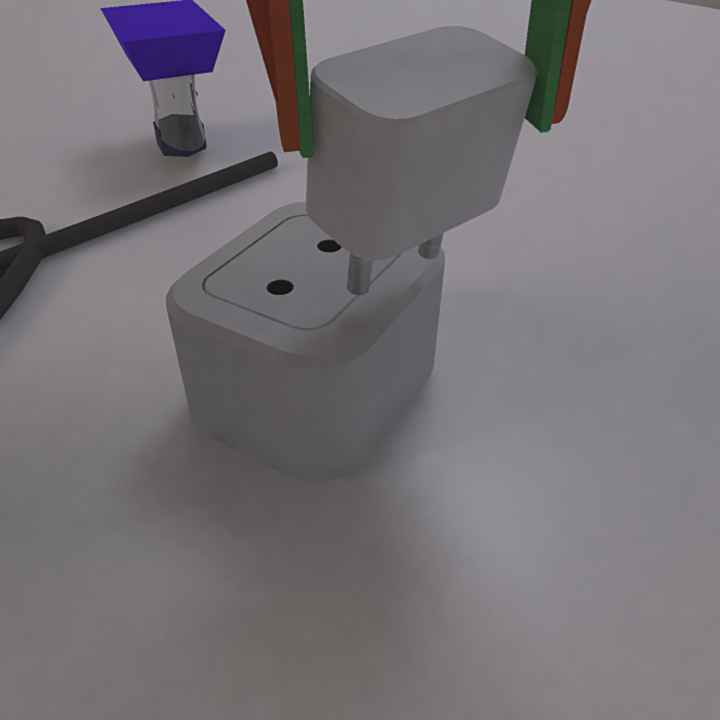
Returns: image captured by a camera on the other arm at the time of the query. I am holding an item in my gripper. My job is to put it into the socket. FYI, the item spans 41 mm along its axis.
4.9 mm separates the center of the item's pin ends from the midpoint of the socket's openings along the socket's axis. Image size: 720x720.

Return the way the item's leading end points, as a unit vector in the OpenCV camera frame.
[-0.09, 0.66, 0.75]
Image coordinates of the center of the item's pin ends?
[394, 271]
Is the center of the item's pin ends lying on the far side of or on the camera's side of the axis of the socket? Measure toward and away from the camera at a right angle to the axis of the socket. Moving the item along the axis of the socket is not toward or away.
Camera's side
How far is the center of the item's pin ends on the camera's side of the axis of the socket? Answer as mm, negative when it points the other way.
9.6
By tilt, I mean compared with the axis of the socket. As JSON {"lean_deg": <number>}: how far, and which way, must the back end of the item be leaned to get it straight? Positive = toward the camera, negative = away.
{"lean_deg": -8}
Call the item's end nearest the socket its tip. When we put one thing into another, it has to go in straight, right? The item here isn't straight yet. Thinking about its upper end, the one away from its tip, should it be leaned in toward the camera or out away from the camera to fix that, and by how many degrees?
Out away from the camera, 8 degrees.
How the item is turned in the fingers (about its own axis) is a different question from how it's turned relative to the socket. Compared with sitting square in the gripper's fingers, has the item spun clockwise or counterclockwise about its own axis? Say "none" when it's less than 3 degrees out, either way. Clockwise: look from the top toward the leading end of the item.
Counterclockwise
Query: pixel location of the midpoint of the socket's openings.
[305, 265]
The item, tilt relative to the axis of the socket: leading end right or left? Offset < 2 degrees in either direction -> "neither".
Left
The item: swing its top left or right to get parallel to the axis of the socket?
Left
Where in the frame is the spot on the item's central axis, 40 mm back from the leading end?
[427, 76]
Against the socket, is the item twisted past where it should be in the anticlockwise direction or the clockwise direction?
clockwise
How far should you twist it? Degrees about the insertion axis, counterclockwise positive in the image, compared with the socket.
+20
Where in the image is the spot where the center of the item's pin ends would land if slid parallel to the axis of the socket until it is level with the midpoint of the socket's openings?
[393, 291]
